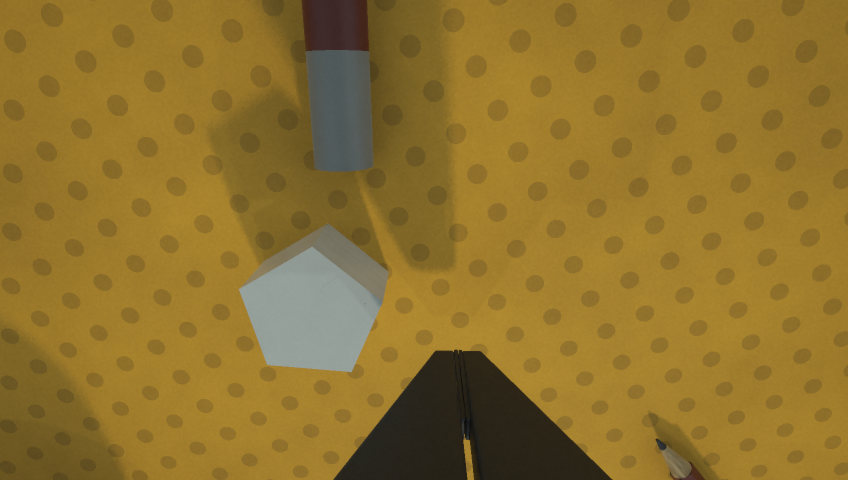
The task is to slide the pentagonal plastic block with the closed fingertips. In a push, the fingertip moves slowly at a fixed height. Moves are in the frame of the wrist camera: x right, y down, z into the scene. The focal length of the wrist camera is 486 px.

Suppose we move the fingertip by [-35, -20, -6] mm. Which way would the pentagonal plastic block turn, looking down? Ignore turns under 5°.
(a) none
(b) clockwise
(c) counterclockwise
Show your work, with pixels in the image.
The push goes from [457, 358] to [335, 294].
In the image, it goes mostly left.
The center of mass is at [318, 299]. Projected to the push's height, it's at [316, 304].
The push's line passes above the center of mass.
Pushing left, above the center of mass, turns it counterclockwise.
Answer: c

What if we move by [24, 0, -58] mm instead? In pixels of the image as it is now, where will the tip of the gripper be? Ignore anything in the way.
[616, 437]

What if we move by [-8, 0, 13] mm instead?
[428, 348]
